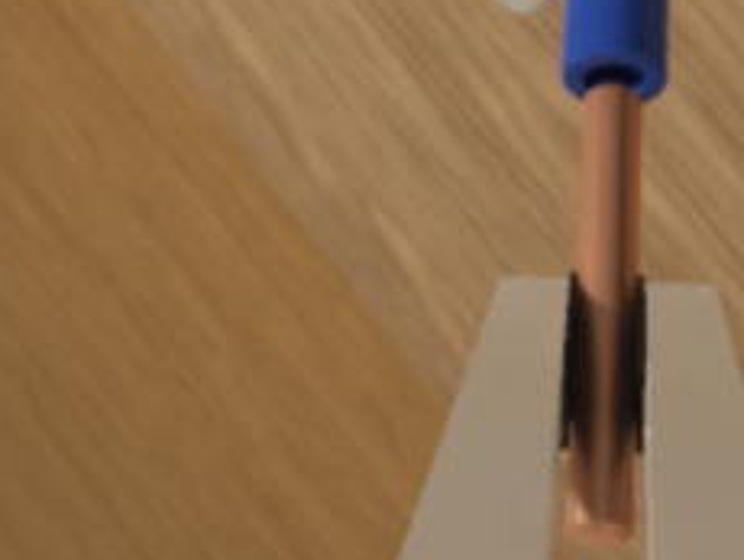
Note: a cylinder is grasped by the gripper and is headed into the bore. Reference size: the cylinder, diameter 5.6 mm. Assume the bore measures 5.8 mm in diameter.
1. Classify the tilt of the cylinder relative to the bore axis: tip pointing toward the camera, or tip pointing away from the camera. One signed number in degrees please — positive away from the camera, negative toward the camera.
0
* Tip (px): (613, 93)
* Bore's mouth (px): (614, 81)
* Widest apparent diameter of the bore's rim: 60 px
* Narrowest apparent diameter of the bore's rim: 32 px
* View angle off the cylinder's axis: 58°
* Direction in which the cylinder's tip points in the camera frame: [0.05, -0.80, 0.59]
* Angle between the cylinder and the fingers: 40°

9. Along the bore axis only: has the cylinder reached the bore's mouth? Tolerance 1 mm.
Yes
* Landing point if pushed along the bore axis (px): (613, 88)
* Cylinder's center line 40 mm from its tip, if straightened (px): (599, 505)
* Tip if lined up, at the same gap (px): (614, 87)
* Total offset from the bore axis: 1 mm
